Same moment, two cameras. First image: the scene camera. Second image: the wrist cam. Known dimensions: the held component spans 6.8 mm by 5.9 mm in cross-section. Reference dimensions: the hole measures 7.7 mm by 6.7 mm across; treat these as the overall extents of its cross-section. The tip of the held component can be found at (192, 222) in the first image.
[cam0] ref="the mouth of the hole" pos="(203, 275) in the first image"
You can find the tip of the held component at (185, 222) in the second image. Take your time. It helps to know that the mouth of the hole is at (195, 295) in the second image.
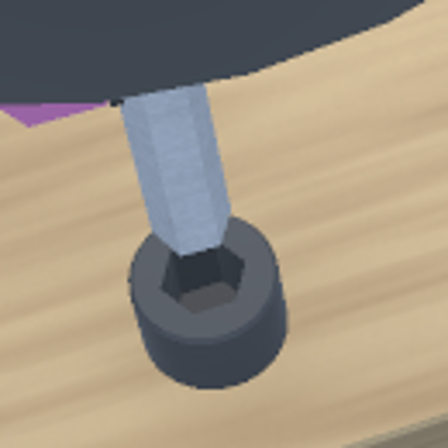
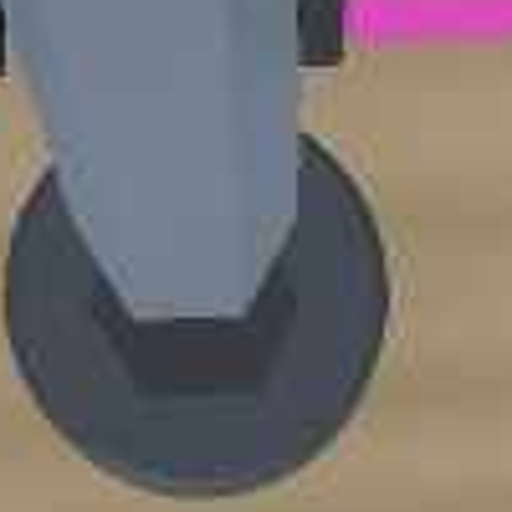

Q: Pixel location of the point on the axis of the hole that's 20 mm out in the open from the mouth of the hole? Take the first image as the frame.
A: (175, 159)
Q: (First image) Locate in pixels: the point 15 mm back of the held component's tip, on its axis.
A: (172, 137)
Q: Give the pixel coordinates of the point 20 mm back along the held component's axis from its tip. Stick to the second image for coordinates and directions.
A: (168, 110)
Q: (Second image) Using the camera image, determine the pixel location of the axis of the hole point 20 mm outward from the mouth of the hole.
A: (183, 237)
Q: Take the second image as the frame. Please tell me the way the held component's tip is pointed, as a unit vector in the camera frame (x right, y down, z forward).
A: [0.00, -0.10, 1.00]
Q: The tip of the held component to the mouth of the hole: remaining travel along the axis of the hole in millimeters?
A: 11.6 mm
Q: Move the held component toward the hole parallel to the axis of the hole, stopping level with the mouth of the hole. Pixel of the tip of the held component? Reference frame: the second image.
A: (192, 256)
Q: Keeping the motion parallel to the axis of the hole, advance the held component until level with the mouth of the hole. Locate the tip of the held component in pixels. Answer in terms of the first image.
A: (207, 287)
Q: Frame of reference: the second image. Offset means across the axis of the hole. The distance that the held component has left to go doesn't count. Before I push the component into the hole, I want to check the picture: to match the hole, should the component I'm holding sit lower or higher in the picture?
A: lower
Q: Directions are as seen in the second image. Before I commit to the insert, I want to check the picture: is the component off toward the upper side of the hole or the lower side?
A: It's off toward the upper side in the picture.
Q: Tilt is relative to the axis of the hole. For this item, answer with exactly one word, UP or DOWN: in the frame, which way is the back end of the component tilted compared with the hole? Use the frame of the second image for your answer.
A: UP
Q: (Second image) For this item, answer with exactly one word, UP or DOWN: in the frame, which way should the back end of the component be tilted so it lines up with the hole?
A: DOWN
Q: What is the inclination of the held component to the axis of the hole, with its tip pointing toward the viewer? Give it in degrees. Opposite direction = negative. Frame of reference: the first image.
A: -2
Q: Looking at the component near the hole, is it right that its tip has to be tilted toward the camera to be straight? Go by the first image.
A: Yes
